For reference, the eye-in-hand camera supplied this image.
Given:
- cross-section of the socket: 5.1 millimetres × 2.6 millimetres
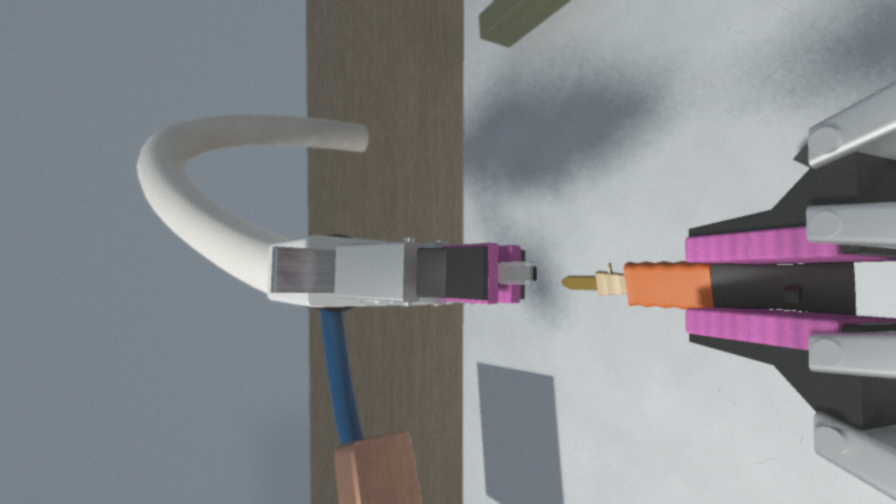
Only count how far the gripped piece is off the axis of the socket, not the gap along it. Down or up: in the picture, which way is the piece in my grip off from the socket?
down

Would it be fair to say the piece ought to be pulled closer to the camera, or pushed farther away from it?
pushed

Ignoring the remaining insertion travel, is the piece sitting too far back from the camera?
No.
